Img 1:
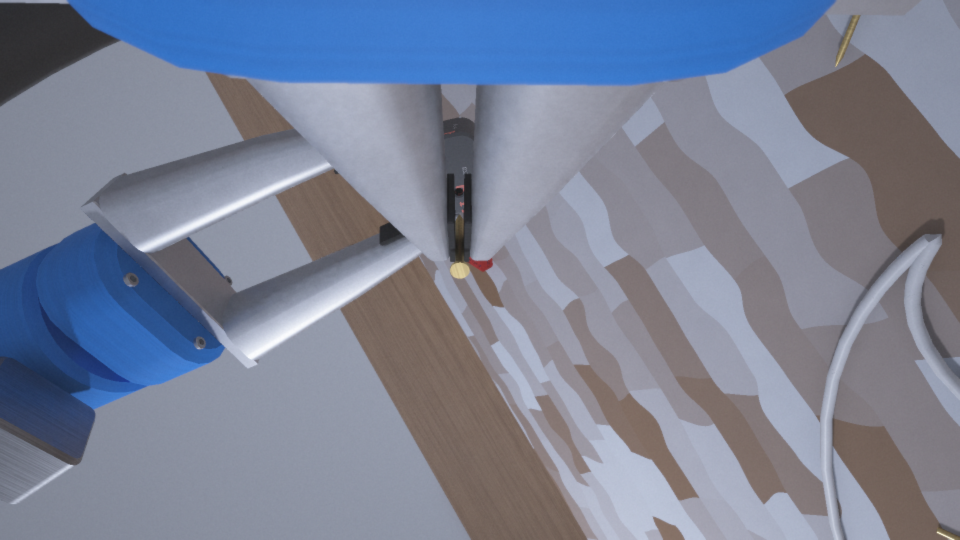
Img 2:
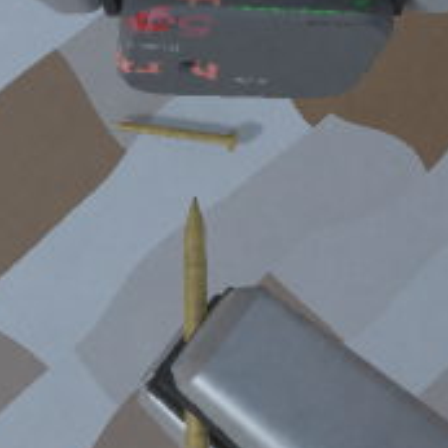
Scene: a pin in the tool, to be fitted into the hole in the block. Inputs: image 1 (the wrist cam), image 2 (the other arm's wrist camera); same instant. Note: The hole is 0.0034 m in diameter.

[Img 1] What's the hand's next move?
It's lined up and straight, so slide it straight in.
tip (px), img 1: (459, 214)
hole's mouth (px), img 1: (459, 192)
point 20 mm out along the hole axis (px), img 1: (459, 220)
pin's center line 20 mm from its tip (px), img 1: (459, 246)
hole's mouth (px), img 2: (195, 66)
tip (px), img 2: (194, 197)
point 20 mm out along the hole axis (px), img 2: (196, 230)
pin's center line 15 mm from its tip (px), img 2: (196, 329)
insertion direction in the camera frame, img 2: [-0.04, -0.92, 0.40]
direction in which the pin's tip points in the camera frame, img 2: [-0.04, -0.92, 0.40]
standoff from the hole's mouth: 16.1 mm
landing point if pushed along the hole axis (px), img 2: (194, 67)
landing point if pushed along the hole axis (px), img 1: (459, 192)
